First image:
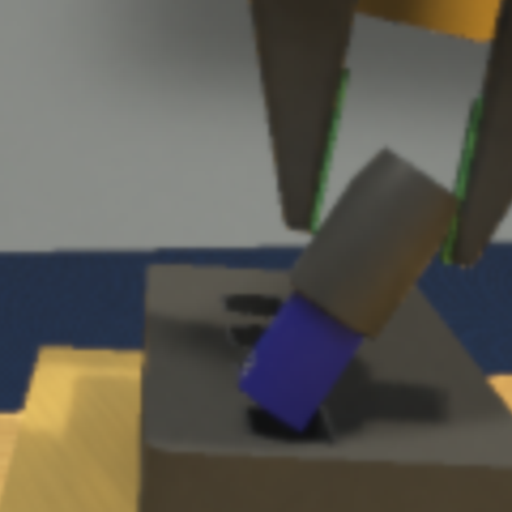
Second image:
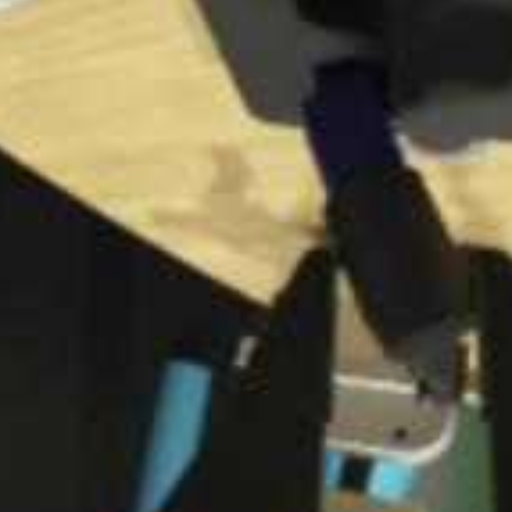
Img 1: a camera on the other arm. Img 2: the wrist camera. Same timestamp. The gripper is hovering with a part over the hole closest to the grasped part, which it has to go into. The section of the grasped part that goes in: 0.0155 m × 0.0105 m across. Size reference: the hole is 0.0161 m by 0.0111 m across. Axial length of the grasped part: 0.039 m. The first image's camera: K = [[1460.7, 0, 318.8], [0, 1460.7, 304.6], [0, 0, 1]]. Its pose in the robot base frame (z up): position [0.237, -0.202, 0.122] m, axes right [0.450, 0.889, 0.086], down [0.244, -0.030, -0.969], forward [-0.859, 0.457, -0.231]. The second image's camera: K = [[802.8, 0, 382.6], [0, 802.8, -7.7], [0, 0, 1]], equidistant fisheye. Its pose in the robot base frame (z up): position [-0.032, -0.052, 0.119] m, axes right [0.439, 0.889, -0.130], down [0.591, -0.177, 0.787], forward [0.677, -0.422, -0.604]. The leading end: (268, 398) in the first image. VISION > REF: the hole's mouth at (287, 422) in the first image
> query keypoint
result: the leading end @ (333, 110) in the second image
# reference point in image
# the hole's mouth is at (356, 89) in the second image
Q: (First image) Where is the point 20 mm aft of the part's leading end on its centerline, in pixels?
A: (347, 283)
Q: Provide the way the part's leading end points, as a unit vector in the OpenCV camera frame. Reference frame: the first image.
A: [-0.56, 0.82, 0.13]
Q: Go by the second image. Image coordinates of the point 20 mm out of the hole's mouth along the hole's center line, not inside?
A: (335, 208)
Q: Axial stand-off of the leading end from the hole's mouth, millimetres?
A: 3.7 mm
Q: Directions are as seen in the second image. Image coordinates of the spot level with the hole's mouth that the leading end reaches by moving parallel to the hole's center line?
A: (337, 90)
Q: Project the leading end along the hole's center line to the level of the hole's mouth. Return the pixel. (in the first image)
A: (266, 423)
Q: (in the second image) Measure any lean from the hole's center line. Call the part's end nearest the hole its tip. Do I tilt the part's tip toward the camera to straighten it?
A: Yes.
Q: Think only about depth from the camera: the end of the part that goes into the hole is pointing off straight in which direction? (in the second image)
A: Away from the camera
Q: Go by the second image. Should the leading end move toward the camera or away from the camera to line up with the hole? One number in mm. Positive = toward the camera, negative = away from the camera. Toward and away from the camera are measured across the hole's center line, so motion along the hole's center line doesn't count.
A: 1.4
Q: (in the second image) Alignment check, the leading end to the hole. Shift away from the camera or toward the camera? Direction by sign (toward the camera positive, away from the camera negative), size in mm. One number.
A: 1.4
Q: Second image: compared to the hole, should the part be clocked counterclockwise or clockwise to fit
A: counterclockwise
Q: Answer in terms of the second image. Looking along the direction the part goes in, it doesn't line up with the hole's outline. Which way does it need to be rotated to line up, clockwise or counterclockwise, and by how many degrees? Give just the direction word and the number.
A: counterclockwise 6.1
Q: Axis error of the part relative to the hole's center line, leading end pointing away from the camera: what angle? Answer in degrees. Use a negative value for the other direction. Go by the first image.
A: -4.0
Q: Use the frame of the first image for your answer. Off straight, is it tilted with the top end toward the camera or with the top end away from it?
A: Top away
